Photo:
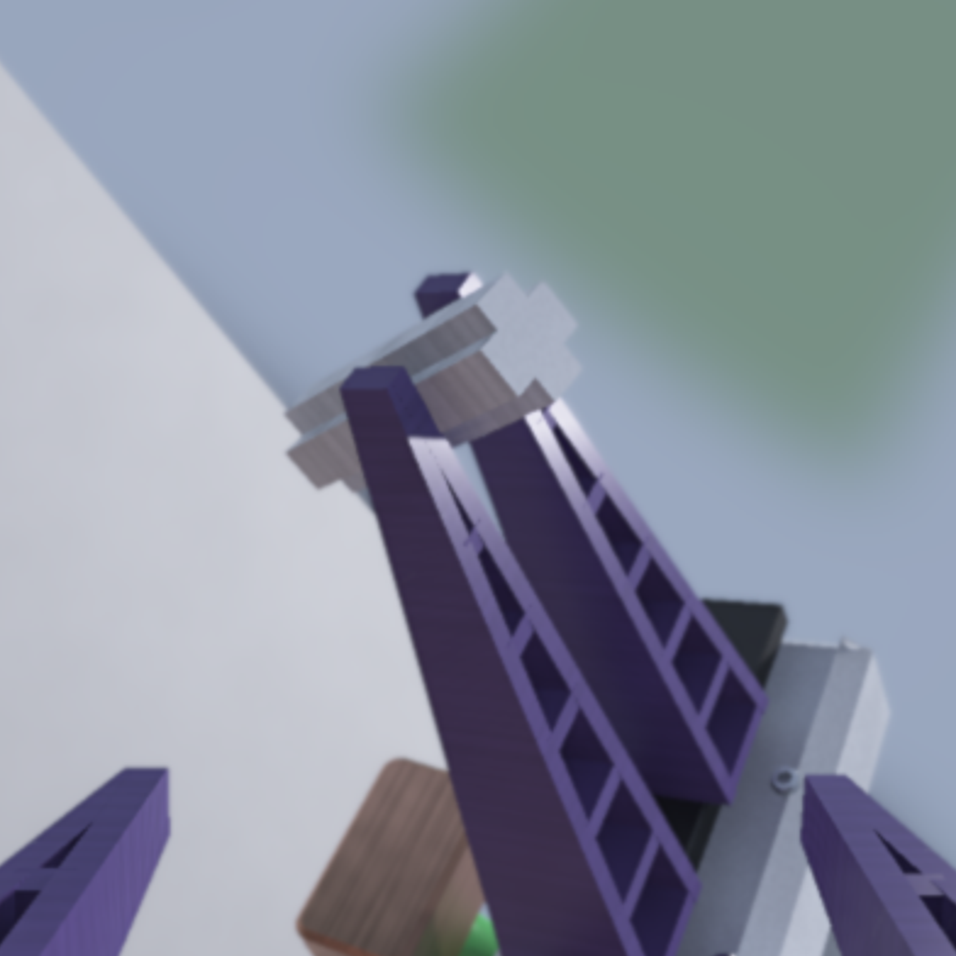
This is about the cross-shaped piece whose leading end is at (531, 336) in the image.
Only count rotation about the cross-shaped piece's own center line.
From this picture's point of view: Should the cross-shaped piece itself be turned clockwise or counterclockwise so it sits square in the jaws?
Counterclockwise
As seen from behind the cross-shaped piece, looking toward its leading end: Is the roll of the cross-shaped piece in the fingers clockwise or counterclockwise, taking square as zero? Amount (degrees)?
Counterclockwise, 5.1°
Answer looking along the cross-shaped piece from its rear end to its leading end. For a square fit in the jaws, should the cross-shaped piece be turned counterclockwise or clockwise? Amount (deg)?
Clockwise, 5.1°
